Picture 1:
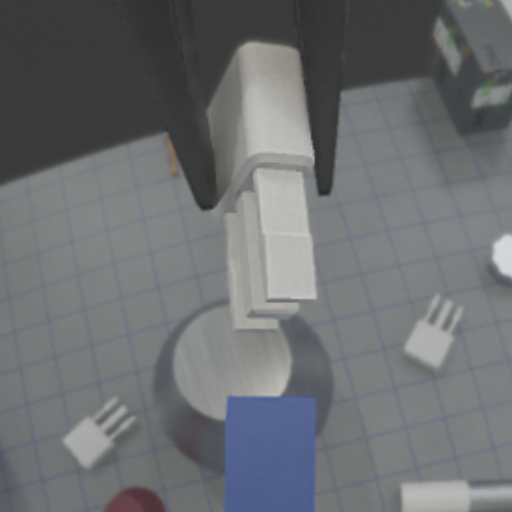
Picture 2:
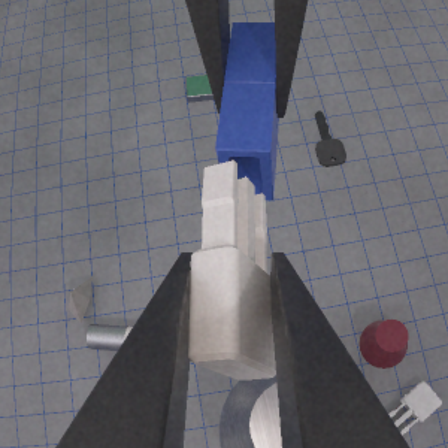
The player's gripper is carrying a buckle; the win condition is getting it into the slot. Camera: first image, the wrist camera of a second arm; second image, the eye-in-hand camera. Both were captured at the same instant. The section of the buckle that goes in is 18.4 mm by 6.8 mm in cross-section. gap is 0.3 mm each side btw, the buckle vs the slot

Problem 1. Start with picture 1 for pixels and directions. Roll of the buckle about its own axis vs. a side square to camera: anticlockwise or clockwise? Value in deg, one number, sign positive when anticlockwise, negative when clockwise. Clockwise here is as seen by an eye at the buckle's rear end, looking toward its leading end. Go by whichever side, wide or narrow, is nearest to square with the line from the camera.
+21
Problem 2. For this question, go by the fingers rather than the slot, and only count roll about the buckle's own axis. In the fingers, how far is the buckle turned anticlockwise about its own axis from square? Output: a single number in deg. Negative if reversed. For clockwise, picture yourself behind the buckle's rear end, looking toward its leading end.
+25
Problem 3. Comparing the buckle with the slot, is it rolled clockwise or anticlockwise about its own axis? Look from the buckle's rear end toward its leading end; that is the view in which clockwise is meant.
anticlockwise
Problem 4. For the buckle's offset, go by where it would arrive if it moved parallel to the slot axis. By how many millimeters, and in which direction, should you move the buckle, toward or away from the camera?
15.9 mm away from the camera
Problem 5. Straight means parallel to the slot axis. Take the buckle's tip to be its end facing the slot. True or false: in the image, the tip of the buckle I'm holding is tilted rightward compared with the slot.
True
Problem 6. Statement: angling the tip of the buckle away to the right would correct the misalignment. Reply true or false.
false
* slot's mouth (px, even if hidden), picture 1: (271, 408)
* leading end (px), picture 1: (272, 316)
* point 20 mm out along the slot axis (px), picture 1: (272, 289)
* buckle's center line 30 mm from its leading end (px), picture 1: (254, 131)
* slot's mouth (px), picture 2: (246, 177)
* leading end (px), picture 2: (236, 183)
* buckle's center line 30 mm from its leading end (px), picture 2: (236, 321)
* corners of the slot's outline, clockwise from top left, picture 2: (227, 156), (259, 157), (263, 195), (235, 194)
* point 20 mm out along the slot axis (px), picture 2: (239, 252)
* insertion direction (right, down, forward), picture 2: [0.09, -0.90, 0.44]
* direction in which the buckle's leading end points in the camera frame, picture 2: [0.00, -0.89, 0.46]
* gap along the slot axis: 10.5 mm
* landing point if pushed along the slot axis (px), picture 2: (240, 141)
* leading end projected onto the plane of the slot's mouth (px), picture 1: (271, 390)
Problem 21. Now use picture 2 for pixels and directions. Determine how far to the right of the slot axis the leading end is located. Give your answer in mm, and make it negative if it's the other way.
-2.2
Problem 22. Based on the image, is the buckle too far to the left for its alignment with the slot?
Yes
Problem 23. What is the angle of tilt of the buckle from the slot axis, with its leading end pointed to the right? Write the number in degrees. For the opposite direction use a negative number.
-5
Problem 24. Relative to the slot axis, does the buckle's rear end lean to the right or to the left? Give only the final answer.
right
